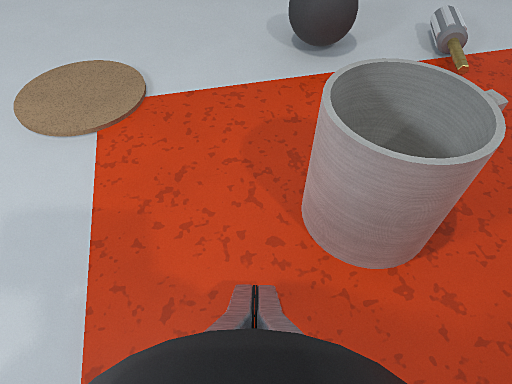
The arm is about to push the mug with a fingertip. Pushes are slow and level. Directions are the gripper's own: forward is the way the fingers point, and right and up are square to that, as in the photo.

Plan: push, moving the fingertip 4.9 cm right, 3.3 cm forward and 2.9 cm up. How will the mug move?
It slides along with almost no turn.
